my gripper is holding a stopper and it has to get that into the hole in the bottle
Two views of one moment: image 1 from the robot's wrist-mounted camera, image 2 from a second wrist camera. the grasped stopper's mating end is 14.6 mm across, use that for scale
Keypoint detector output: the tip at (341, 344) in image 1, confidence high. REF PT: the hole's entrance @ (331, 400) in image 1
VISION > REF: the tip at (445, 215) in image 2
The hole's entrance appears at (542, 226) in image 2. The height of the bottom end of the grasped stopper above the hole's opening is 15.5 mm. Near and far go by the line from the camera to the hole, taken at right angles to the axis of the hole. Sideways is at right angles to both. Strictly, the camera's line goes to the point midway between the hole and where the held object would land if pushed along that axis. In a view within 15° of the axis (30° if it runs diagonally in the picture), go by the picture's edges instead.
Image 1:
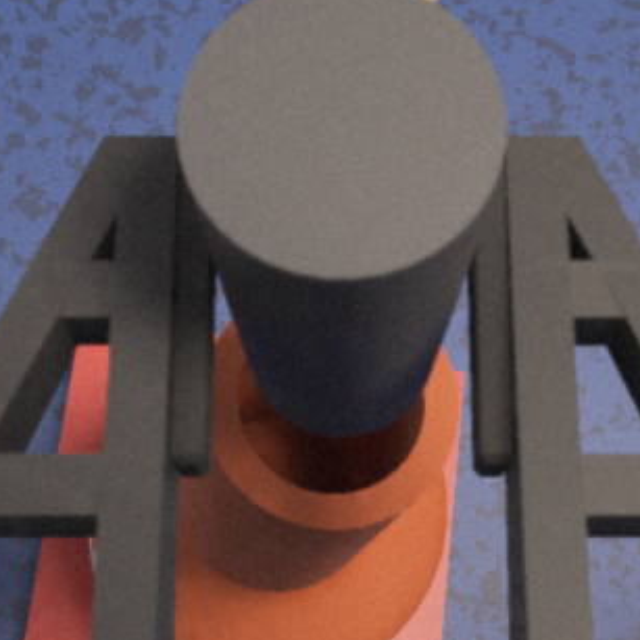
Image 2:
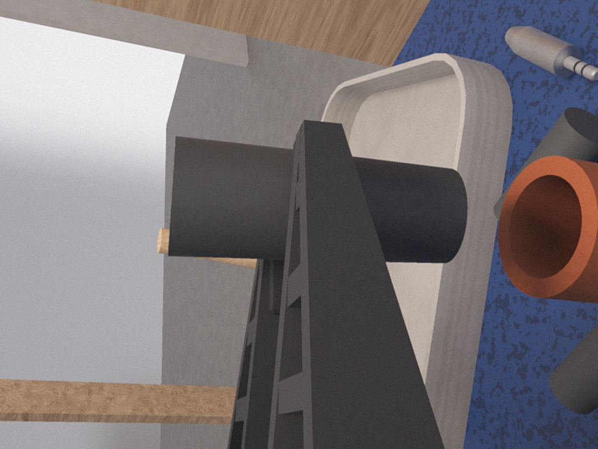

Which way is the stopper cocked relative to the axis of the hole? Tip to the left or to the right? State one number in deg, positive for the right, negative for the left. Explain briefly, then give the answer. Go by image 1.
Tip at (341, 344)
30 mm back along its center line: (341, 185)
If it were straight, that would be at (429, 183)
The difference has a component of 74.8 px to the left
At about 19.26 px/mm, that's 74.8 / 19.26 = 3.9 mm
Its back end leans asin(3.9 / 30) = 7° that way, so its tip points to the right
Answer: 7
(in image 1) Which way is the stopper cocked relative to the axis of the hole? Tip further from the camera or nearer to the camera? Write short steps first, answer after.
Tip at (341, 344)
30 mm back along its center line: (341, 185)
If it were straight, that would be at (429, 183)
The difference has a component of 41.6 px nearer to the camera
At about 17.58 px/mm, that's 41.6 / 17.58 = 2.4 mm
Its back end leans asin(2.4 / 30) = 5° that way, so its tip points further from the camera
Answer: Further
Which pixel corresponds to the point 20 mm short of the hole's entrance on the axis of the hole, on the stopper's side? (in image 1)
(374, 328)
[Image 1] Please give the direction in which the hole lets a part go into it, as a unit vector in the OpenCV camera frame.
[-0.15, 0.31, 0.94]
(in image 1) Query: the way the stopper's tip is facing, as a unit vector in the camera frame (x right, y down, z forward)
[0.00, 0.31, 0.95]
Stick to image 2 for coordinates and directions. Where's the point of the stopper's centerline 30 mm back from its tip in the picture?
(232, 200)
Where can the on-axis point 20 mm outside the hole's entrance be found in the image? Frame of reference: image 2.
(423, 209)
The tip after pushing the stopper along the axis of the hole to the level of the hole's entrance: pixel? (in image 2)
(535, 228)
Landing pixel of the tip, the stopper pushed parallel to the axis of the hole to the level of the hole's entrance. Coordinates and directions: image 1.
(312, 397)
